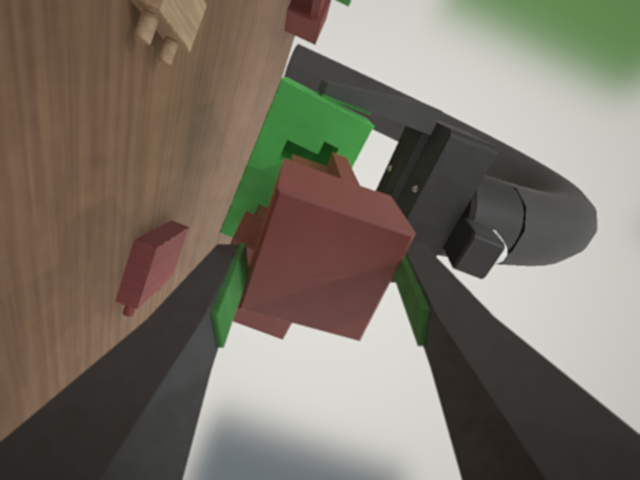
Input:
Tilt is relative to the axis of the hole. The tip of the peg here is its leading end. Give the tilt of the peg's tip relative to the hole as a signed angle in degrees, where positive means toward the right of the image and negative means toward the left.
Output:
-2°
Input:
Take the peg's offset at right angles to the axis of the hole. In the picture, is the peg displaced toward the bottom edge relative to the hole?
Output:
Yes
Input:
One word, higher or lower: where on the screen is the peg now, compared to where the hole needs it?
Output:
lower
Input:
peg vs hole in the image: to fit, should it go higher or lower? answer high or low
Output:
high
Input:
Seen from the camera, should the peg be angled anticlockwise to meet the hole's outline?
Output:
No
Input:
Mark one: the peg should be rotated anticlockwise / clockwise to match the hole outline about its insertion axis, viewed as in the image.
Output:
clockwise
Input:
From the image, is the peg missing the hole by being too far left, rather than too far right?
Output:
No
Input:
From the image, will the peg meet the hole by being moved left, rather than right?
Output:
Yes
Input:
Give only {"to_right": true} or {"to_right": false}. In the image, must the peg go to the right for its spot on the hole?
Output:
{"to_right": false}
